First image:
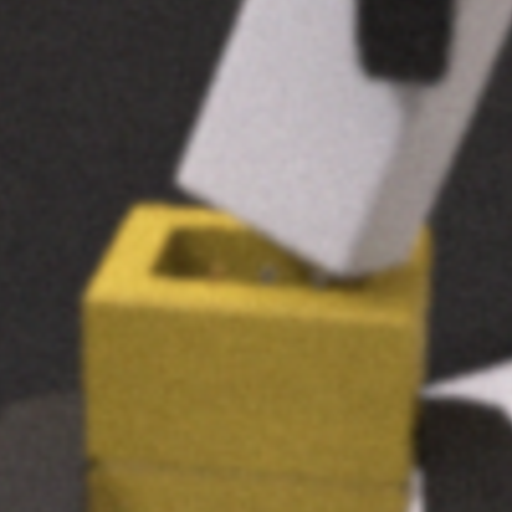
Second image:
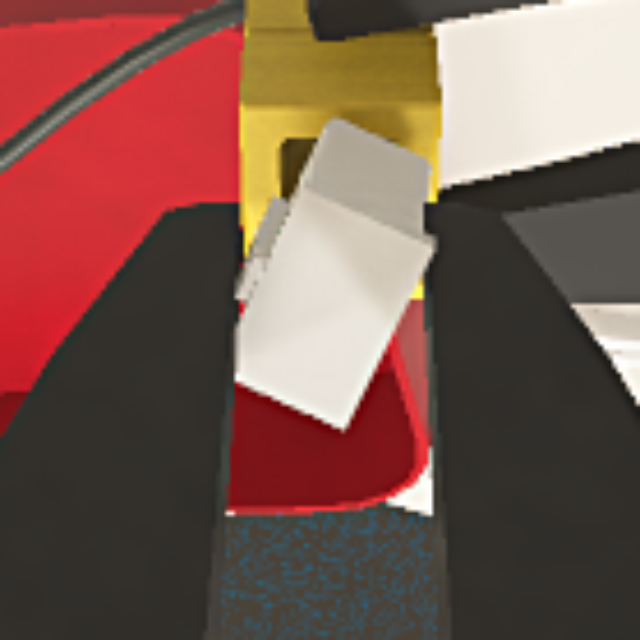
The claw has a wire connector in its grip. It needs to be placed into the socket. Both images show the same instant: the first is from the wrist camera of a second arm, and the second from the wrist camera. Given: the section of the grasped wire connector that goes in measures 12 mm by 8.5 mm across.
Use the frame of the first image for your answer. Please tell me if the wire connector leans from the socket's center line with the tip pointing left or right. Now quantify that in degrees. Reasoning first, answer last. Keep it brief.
Tip at (291, 224)
10 mm back along its center line: (356, 65)
If it were straight, that would be at (297, 56)
The difference has a component of 60.0 px right
At about 18.05 px/mm, that's 60.0 / 18.05 = 3.3 mm
Its rear end leans asin(3.3 / 10) = 19° that way, so its tip points left
Answer: 19° left
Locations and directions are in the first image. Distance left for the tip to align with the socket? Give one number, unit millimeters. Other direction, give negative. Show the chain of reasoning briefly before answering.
Tip at (291, 224), socket at (265, 257)
Gap along the axis ≈ 2.4 mm
Pushed straight in, it lands at (290, 263)
Its miss has a component of 24.9 px right
Scale that way ≈ 17.36 px/mm
Offset = 24.9 / 17.36 = 1.4 mm
Answer: 1.4
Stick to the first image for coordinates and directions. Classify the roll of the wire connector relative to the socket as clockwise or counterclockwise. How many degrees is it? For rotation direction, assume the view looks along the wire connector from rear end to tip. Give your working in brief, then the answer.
Across its tip, its midline runs from (208, 178) to (378, 272)
Matched to the socket, that would run from (194, 185) to (389, 264)
So it's rolled about 23° clockwise
Answer: 23° clockwise
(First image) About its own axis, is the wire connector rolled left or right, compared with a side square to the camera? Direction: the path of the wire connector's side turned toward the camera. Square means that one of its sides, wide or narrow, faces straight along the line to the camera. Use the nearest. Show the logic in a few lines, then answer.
Across its tip, its midline runs from (208, 178) to (378, 272)
Square to the camera, that would run from (194, 185) to (389, 264)
So it's rolled about 23° left
Answer: left
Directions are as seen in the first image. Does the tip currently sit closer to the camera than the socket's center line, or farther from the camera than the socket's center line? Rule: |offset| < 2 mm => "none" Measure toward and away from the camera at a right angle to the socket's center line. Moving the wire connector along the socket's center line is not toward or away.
none
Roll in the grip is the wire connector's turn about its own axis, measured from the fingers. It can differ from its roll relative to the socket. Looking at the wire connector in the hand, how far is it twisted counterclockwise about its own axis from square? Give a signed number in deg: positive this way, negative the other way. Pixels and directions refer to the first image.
-24
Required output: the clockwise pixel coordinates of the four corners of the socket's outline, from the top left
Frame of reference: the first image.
(172, 223), (380, 237), (367, 294), (145, 278)
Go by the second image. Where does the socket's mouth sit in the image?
(340, 206)
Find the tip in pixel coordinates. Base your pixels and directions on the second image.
(349, 208)
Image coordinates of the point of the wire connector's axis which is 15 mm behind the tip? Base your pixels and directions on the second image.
(333, 272)
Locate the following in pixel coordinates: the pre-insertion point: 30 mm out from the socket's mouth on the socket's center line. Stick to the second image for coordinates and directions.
(341, 483)
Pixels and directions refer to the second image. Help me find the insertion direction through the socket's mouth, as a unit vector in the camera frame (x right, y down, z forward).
[0.04, -0.61, 0.79]
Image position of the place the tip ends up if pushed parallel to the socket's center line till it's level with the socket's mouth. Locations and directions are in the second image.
(349, 190)
